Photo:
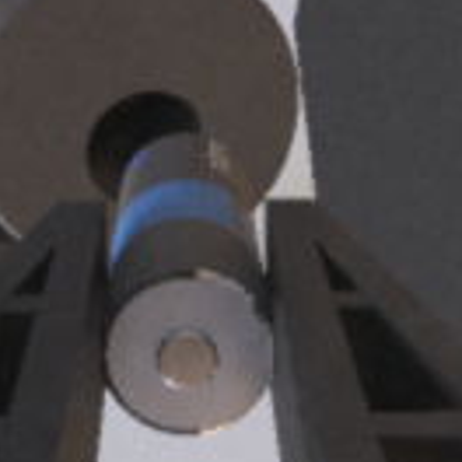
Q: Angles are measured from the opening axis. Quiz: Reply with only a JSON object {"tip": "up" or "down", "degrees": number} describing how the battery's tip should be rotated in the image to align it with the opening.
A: {"tip": "up", "degrees": 8}
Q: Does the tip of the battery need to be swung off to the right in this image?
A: No.
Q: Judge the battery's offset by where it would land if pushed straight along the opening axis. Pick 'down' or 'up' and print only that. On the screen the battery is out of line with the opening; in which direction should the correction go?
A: down
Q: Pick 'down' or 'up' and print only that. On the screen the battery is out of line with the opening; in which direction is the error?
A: up
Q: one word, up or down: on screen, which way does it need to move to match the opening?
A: down
